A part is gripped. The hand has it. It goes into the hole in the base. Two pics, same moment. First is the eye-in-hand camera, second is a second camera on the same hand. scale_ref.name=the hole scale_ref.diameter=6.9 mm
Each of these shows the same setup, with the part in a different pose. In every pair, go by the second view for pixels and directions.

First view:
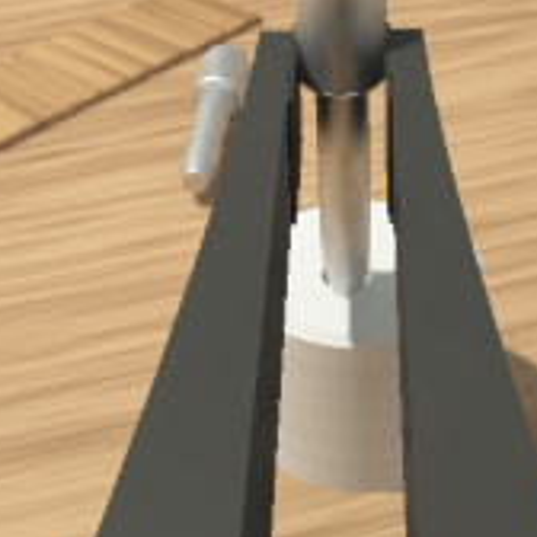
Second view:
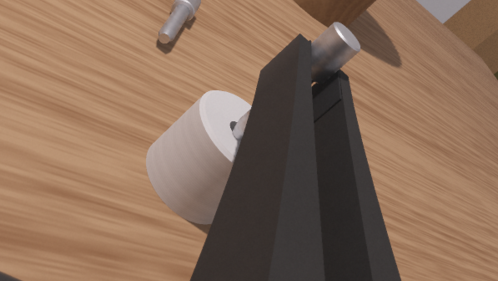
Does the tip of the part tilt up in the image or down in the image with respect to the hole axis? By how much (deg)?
0°
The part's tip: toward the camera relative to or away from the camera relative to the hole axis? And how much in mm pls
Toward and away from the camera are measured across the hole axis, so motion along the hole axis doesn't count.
Toward, 2.6 mm
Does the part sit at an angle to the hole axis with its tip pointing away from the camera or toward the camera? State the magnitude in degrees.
0°
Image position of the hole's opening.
[238, 130]
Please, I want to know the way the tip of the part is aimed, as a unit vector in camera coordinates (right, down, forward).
[-0.70, 0.63, 0.33]

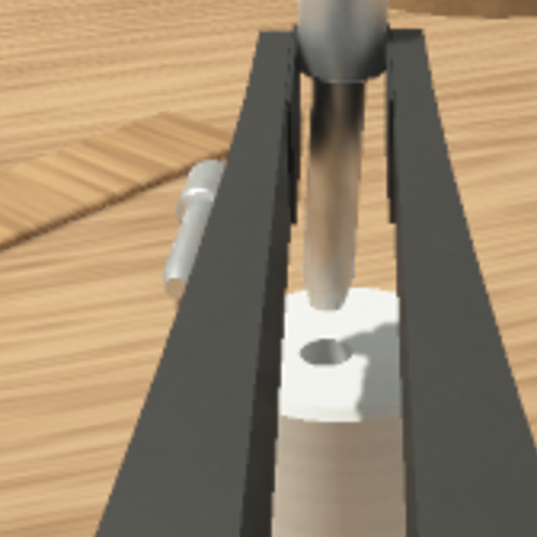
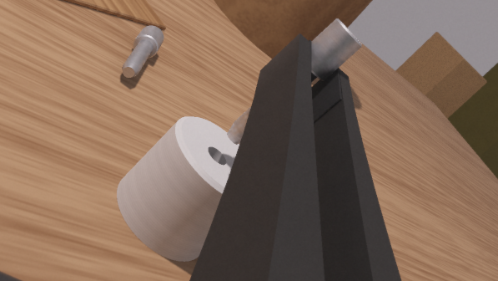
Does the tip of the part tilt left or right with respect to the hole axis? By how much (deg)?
Left, 3°
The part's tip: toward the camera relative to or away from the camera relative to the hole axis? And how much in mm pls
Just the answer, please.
Away, 1.6 mm
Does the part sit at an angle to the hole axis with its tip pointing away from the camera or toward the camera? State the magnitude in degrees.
Toward, 5°
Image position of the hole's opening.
[217, 155]
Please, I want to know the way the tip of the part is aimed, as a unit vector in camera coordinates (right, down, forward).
[-0.74, 0.67, 0.11]
